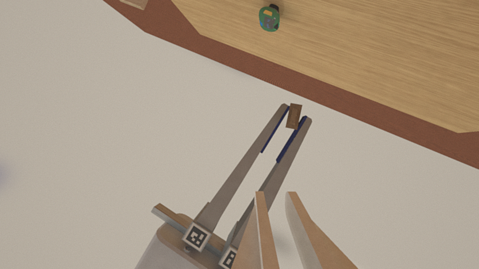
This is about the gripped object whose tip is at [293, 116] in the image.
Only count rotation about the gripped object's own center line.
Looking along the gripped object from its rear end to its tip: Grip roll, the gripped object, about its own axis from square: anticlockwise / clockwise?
Clockwise
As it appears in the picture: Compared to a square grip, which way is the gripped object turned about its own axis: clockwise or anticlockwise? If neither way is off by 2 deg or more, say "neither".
Anticlockwise
